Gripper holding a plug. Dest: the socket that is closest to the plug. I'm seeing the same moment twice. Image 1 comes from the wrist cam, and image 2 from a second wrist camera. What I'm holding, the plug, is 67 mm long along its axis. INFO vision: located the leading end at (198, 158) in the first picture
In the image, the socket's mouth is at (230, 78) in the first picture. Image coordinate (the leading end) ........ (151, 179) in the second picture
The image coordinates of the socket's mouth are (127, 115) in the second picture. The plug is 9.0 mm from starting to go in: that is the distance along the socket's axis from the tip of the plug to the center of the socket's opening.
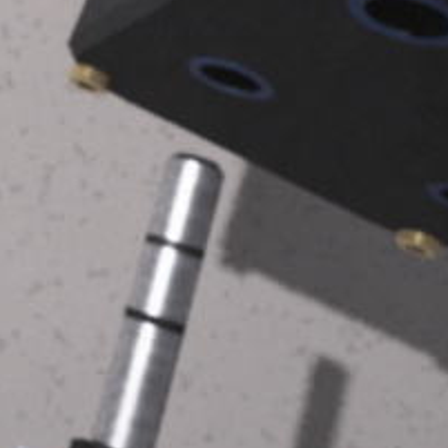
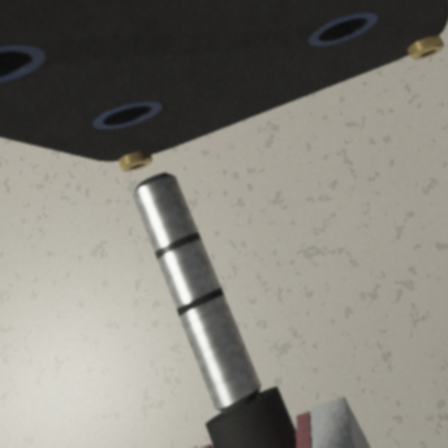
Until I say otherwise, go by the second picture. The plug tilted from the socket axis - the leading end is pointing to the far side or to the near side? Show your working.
If it were straight, the plug would be seen about 78° from end-on
It's seen about 80° from end-on
Its tail end leans 80 - 78 = 2° to the far side, so its leading end points to the near side
So: near side

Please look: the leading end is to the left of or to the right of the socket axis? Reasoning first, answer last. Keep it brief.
Leading end at (151, 179), socket at (127, 115)
Gap along the axis ≈ 9.0 mm
Pushed straight in, it lands at (135, 117)
Its miss has a component of 7.1 px right
Scale that way ≈ 7.32 px/mm
Offset = 7.1 / 7.32 = 1.0 mm
So: right

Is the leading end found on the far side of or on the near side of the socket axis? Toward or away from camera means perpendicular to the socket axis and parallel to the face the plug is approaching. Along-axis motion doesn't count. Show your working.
The second picture: leading end at (151, 179), socket at (127, 115)
The first picture: leading end at (198, 158), socket at (230, 78)
Let g be the gap along the axis, d the offset away from the second picture's camera, and s the offset to the right in the second picture
s ≈ 1.0 mm
In the second picture it looks 9.2 mm out along the axis: 0.96 g + 0.28 d = 9.2
In the first picture it looks -0.4 mm across the axis (right is positive): -0.67 d + 0.74 s = -0.4
Solving: g = 9.1 mm, d = 1.7 mm
So: far side

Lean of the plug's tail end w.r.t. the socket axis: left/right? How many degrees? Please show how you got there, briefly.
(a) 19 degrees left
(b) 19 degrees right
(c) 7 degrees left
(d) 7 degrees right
Leading end at (151, 179)
30 mm back along its center line: (241, 405)
If it were straight, that would be at (213, 418)
The difference has a component of 30.9 px right
At about 8.32 px/mm, that's 30.9 / 8.32 = 3.7 mm
Its tail end leans asin(3.7 / 30) = 7° that way, so its leading end points left
So: d
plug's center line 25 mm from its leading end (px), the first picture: (133, 402)
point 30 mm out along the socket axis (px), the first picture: (134, 355)
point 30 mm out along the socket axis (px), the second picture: (185, 342)
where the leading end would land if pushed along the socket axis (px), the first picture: (224, 82)
